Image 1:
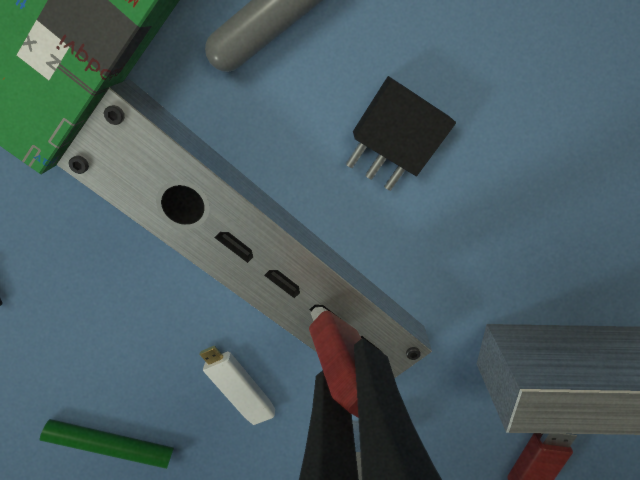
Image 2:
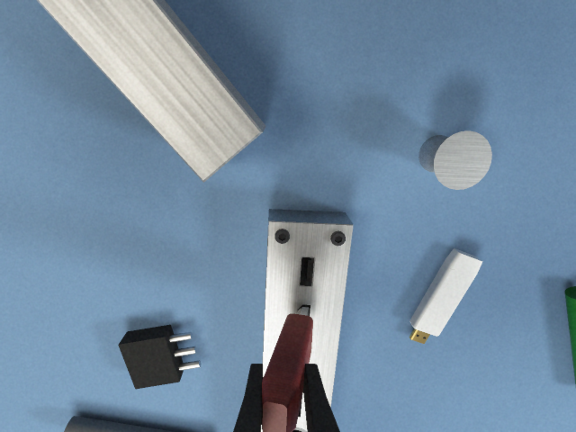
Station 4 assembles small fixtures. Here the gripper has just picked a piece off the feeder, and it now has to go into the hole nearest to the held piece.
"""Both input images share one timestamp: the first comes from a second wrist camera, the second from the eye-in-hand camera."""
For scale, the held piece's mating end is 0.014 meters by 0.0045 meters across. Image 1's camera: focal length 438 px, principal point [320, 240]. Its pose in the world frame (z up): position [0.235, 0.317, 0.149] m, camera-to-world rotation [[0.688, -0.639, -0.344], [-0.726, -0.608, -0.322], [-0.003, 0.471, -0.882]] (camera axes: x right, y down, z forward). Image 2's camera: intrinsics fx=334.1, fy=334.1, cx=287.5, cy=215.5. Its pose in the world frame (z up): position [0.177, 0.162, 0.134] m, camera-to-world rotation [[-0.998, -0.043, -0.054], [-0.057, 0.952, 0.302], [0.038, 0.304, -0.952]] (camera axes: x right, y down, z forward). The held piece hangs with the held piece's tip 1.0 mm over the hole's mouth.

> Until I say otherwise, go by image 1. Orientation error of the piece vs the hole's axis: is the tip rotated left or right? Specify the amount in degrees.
12.2 deg left
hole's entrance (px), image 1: [327, 316]
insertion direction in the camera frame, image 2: [-0.04, -0.30, 0.95]
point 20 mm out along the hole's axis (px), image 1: [328, 353]
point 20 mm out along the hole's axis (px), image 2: [307, 354]
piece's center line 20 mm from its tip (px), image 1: [341, 347]
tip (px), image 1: [327, 317]
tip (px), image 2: [302, 322]
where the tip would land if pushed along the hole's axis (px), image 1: [327, 315]
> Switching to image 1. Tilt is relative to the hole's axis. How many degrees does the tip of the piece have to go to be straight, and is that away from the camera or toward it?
7.0°, toward the camera
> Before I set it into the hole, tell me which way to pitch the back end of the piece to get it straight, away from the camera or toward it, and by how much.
Away from the camera by 7.0°
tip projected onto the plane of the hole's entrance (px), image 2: [302, 320]
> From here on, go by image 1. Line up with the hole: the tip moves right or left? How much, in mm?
0.0 mm
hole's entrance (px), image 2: [302, 320]
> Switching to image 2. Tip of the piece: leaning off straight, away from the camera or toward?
Away
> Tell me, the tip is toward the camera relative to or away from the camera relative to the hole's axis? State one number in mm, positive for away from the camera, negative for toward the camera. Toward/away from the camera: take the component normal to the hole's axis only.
0.1
